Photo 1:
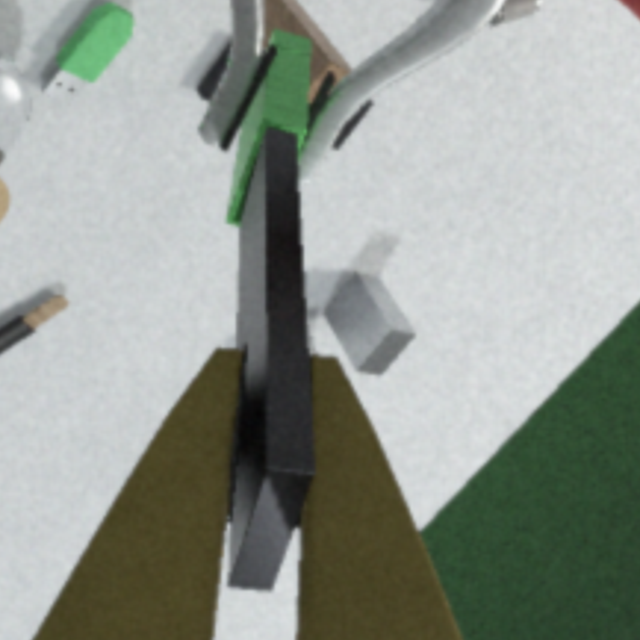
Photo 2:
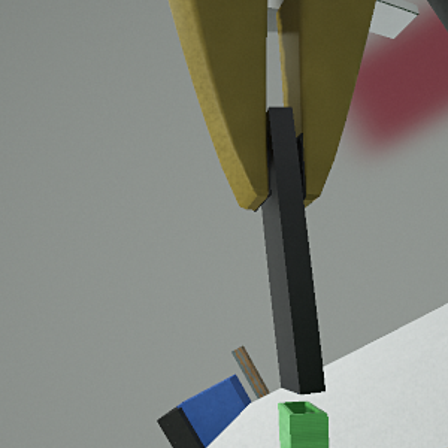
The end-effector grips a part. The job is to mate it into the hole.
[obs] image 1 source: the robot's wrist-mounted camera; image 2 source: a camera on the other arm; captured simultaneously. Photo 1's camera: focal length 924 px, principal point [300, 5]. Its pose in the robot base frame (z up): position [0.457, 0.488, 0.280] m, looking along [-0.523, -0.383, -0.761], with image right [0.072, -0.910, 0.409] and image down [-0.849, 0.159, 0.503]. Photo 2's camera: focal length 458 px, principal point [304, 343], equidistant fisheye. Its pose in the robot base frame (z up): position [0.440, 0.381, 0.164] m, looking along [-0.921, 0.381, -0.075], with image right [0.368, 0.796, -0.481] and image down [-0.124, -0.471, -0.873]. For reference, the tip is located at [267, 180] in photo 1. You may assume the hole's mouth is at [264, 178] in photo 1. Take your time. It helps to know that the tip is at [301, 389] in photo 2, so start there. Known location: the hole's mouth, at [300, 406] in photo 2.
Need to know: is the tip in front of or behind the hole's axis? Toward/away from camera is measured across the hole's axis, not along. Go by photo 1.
In front
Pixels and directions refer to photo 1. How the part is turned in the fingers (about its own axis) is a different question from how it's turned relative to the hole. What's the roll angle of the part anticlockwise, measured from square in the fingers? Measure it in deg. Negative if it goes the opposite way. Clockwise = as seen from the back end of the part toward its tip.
-9
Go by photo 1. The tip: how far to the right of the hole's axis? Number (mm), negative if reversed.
0.7
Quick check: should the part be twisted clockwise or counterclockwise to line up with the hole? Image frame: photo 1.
clockwise
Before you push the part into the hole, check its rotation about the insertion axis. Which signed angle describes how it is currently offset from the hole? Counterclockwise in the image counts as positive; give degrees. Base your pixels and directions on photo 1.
+4°
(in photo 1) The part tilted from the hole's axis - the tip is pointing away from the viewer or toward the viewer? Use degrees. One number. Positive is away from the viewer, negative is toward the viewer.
-1
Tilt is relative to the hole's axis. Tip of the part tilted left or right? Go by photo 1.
Left
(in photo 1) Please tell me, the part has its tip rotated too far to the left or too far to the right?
Too far to the left.
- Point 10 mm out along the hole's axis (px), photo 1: [261, 207]
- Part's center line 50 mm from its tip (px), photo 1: [268, 366]
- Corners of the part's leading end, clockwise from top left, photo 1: [265, 127], [296, 132], [269, 231], [239, 226]
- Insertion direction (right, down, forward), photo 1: [0.03, -0.44, 0.90]
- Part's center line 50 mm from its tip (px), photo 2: [281, 216]
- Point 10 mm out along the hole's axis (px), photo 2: [298, 372]
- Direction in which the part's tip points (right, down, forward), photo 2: [0.11, 0.99, -0.01]
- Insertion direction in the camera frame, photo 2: [0.04, 1.00, -0.02]
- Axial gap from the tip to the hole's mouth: 5.3 mm
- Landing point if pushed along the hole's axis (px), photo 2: [302, 408]
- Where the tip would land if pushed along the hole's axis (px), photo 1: [268, 166]
